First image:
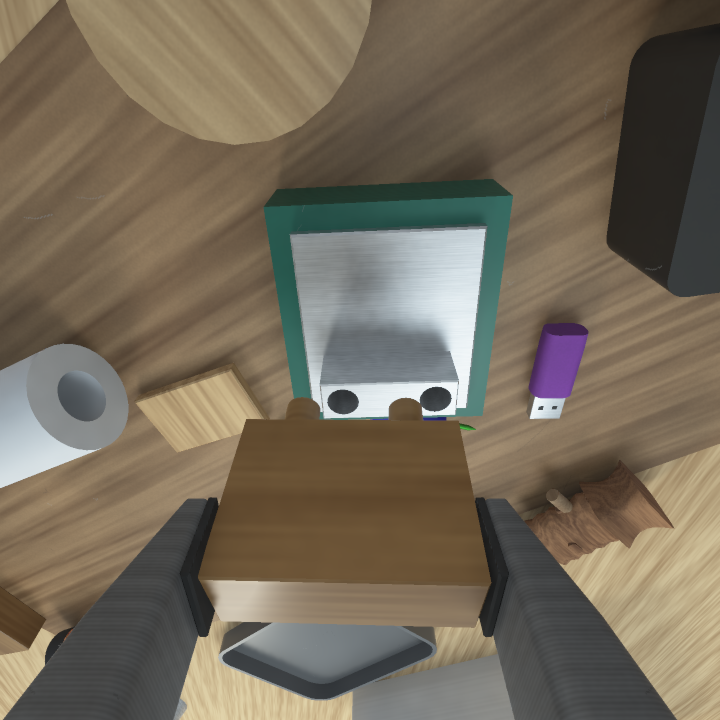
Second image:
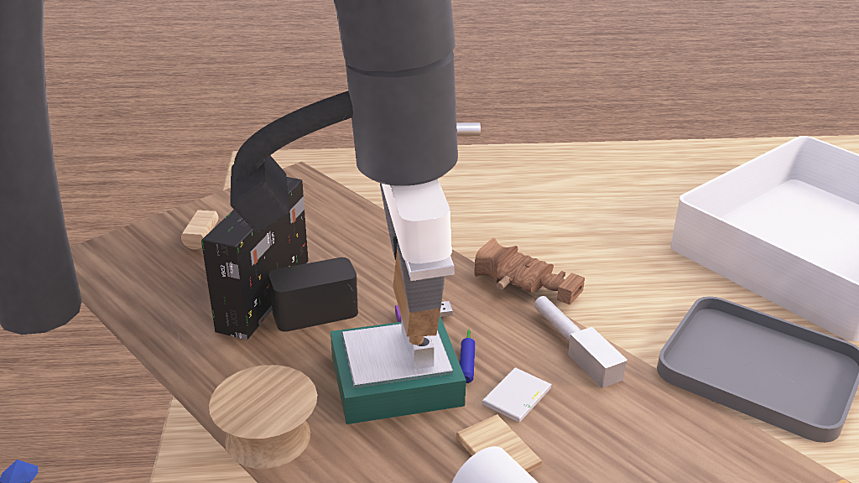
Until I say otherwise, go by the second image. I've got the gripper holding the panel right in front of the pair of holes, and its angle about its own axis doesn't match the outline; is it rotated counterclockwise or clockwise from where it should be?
It's rotated 1.5° clockwise from where it should be.
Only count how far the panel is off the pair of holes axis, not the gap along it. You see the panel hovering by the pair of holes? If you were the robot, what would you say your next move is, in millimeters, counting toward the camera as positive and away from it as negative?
-10.6 mm
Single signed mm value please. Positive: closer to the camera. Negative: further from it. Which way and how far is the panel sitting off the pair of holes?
10.6
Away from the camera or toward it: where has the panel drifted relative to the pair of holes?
Toward it
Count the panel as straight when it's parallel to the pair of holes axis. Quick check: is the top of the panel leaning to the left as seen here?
No.
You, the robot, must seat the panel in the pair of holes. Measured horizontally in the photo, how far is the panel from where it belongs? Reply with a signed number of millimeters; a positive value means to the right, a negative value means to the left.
-3.4 mm
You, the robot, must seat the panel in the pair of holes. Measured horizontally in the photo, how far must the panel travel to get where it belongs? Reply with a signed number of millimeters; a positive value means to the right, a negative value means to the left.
+3.4 mm
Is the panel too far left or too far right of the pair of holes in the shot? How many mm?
Left, 3.4 mm
